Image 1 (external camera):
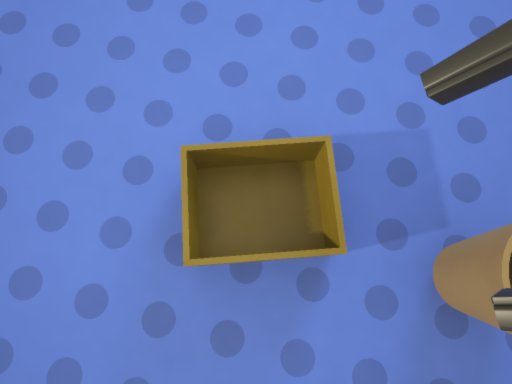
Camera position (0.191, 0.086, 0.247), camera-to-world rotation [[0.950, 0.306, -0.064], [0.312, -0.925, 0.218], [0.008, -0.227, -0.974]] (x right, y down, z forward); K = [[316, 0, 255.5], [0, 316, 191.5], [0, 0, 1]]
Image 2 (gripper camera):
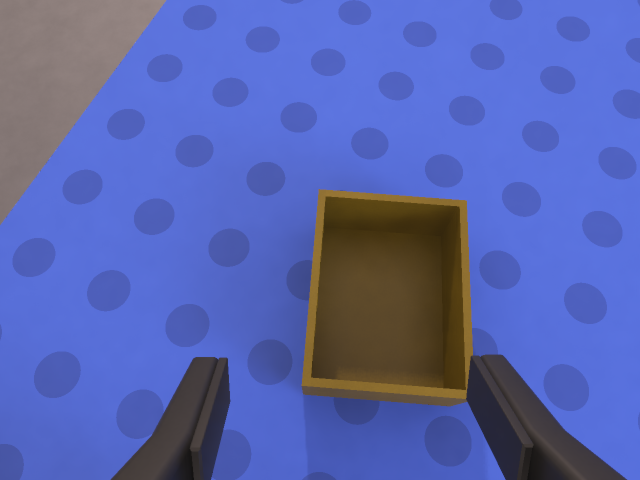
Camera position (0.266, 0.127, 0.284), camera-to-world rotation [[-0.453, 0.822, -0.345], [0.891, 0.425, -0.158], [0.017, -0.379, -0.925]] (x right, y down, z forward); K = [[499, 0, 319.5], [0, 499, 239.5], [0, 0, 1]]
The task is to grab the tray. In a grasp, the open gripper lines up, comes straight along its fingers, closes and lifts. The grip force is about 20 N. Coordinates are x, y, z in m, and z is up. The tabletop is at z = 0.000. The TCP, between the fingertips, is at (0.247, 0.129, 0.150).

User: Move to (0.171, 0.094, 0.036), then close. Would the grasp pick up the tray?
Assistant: Yes.

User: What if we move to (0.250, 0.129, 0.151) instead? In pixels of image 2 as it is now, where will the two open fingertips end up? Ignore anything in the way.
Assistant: (221, 391) and (463, 389)

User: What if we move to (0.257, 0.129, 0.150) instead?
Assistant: (209, 414) and (454, 412)

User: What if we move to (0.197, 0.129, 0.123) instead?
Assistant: (315, 255) and (495, 255)

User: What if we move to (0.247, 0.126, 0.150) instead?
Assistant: (219, 376) and (457, 374)

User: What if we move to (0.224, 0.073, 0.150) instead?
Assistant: (104, 216) and (316, 216)
